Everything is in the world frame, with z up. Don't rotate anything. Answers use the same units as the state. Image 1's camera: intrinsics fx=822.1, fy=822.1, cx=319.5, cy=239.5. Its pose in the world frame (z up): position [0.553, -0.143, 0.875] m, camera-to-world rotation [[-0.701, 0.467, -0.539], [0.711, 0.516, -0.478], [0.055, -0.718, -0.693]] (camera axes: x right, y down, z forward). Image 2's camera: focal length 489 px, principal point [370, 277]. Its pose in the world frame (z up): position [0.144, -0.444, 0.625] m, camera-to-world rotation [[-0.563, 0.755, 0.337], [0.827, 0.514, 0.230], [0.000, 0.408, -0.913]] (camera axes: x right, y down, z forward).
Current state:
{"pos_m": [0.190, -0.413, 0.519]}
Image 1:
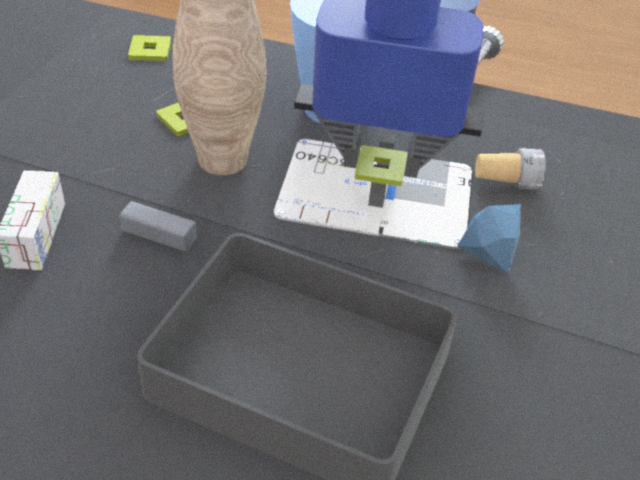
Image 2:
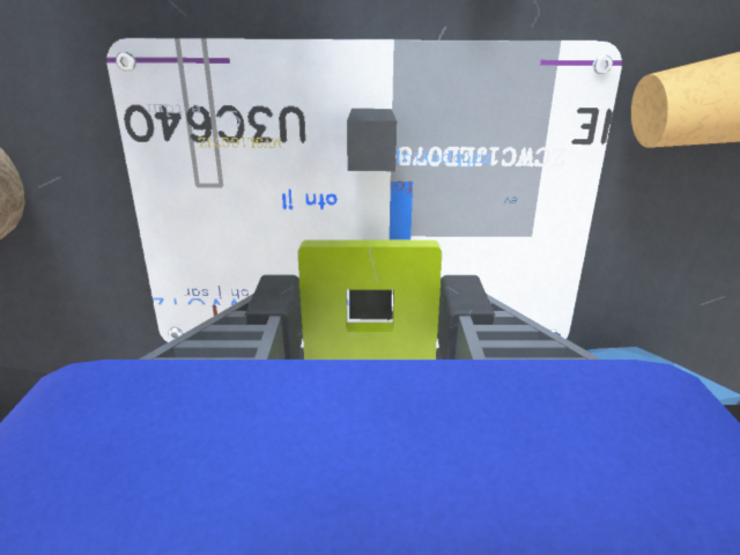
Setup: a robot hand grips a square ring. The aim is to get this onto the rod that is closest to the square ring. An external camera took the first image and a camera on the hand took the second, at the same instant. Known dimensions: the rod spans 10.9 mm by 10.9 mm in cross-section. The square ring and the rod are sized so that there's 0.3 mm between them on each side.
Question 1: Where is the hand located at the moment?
[0.190, -0.413, 0.519]
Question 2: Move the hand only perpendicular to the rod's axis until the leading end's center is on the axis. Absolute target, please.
[0.190, -0.413, 0.519]
